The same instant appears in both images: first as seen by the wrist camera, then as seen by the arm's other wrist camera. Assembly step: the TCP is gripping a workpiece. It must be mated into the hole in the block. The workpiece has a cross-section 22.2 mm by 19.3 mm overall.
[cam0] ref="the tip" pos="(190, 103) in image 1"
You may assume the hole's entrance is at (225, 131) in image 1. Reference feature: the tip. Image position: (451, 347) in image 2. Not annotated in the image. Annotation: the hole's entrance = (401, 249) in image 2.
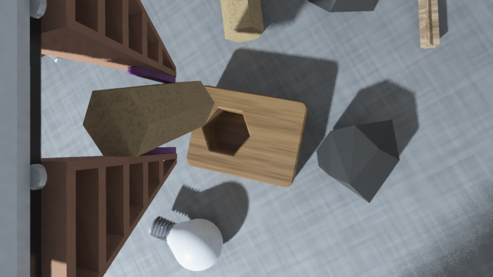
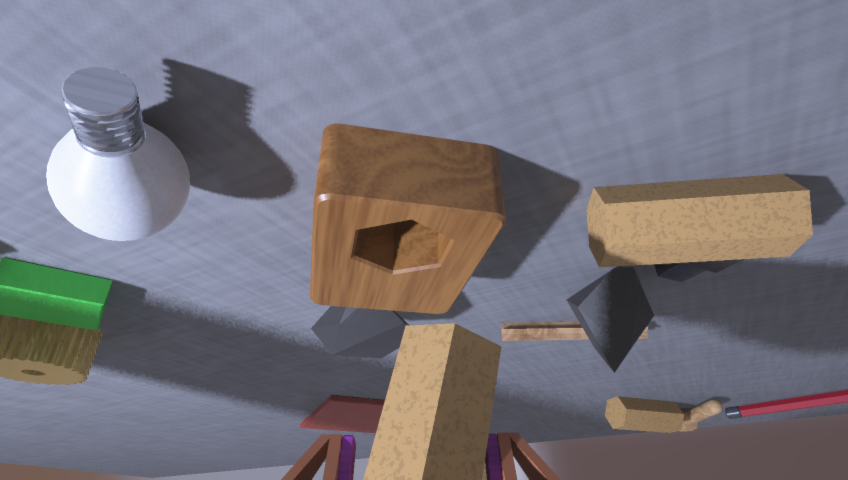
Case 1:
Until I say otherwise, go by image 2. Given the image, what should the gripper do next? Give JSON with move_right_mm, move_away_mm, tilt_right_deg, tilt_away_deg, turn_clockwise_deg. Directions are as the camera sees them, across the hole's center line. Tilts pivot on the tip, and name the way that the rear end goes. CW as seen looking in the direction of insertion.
{"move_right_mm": -11.1, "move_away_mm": 7.8, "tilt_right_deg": 13, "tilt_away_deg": 5, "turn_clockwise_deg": 12}
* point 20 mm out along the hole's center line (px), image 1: (214, 129)
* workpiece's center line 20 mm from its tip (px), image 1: (167, 109)
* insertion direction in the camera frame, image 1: [0.20, 0.01, 0.98]
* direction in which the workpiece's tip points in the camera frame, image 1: [0.26, -0.22, 0.94]
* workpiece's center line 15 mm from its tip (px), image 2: (436, 419)
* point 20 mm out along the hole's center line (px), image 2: (400, 325)
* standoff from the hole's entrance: 28 mm
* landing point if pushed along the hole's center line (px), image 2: (446, 232)
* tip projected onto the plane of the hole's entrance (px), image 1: (210, 110)
